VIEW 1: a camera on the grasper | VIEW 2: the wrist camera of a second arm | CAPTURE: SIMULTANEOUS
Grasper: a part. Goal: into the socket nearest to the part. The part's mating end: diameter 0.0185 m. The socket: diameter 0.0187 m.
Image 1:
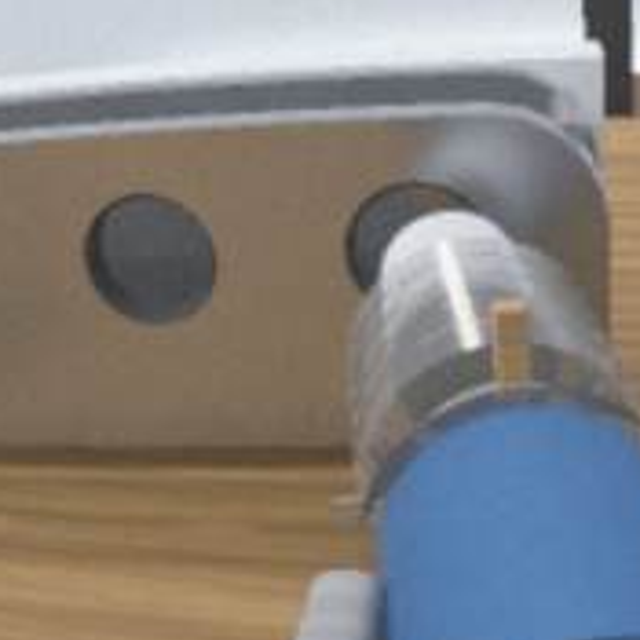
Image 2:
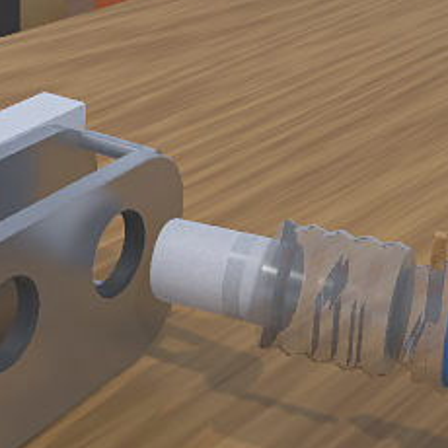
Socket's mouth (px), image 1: (417, 252)
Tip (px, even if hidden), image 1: (449, 276)
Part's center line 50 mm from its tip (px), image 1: (506, 468)
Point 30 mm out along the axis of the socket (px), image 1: (394, 347)
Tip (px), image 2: (165, 258)
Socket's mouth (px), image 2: (119, 254)
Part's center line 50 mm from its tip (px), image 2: (399, 312)
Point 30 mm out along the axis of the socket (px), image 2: (240, 297)
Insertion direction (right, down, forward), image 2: [-0.75, -0.22, 0.62]
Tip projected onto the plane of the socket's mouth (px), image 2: (132, 246)
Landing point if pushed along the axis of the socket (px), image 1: (453, 252)

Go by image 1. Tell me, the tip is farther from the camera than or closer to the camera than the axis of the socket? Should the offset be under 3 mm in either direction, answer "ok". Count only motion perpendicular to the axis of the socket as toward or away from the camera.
ok

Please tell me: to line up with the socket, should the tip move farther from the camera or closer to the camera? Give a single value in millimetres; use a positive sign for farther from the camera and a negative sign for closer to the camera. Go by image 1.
1.1

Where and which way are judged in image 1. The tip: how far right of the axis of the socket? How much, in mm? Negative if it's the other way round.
4.9

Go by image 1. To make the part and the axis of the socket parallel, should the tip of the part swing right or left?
Right

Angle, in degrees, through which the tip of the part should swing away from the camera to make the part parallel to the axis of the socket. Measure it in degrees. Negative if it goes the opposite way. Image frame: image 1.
-4

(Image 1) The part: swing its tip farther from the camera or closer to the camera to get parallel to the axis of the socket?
Closer

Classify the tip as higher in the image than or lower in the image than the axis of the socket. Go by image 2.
Higher

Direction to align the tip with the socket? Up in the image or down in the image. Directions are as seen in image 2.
Down
